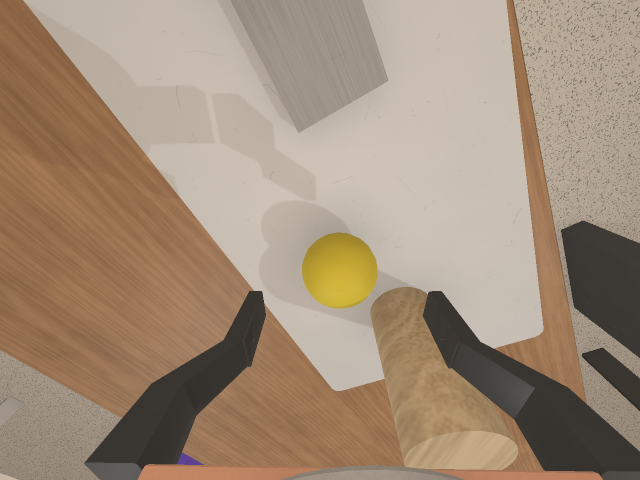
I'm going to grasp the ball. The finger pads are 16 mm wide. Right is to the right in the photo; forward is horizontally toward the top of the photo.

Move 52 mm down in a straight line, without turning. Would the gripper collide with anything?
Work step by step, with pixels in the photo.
Path of the gripper's tip: [344, 303] to [338, 252]
Height above the table: 77 mm to 25 mm
Nothing is in the way.
Answer: No.
